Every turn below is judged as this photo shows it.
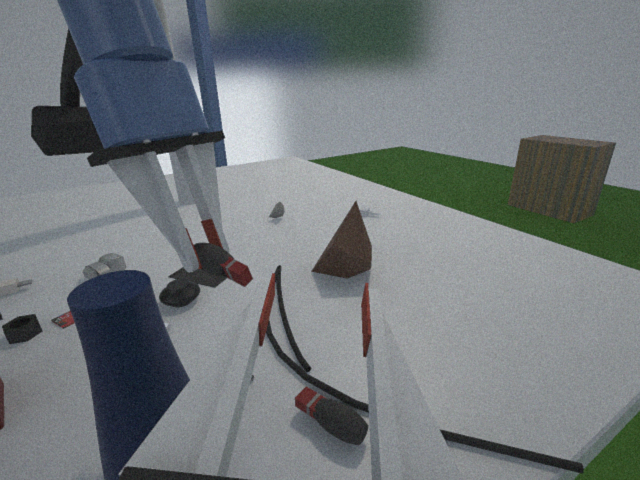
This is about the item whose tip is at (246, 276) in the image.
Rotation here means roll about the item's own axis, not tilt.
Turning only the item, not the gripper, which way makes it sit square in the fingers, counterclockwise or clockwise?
Clockwise
